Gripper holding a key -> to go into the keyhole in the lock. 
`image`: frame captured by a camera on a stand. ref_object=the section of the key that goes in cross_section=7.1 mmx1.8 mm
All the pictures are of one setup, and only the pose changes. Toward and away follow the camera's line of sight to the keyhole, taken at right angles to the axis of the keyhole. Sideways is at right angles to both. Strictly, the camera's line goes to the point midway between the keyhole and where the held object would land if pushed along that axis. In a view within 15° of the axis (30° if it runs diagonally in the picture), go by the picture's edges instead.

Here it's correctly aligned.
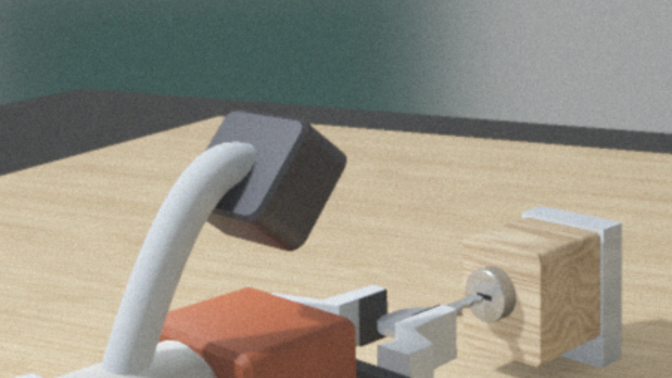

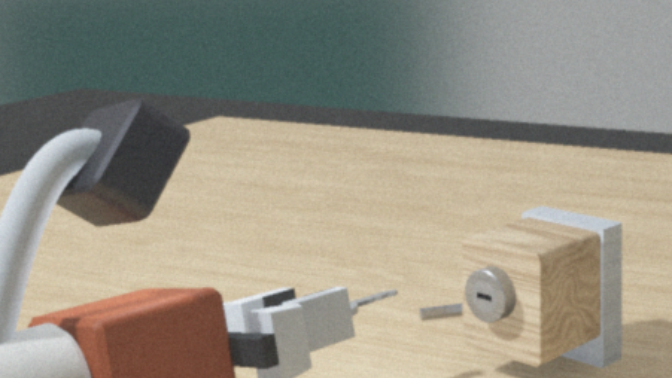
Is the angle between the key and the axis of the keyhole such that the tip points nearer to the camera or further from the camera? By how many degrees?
5° nearer

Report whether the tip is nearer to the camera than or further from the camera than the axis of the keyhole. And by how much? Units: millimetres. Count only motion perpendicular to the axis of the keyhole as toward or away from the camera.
29.3 mm further

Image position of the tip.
(396, 291)

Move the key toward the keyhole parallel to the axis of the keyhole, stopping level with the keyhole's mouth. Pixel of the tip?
(426, 281)

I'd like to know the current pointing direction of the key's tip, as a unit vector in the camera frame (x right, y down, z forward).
[0.70, -0.10, 0.70]

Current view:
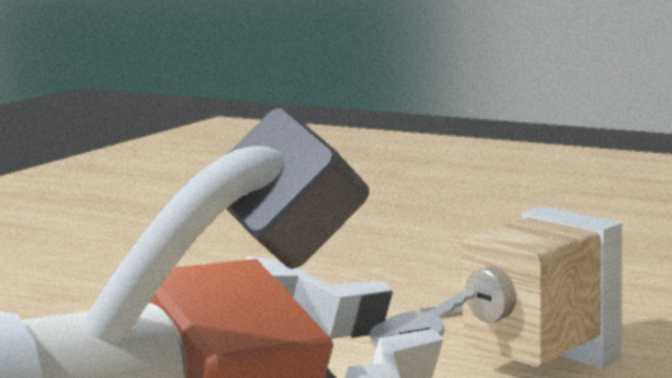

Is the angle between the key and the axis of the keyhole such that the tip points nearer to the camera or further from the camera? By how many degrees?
6° nearer

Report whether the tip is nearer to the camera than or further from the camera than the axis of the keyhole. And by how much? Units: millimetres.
4.5 mm further

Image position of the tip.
(472, 292)

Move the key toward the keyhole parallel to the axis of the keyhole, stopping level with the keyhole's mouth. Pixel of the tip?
(474, 292)

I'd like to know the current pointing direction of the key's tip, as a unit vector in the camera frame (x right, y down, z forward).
[0.64, -0.27, 0.72]
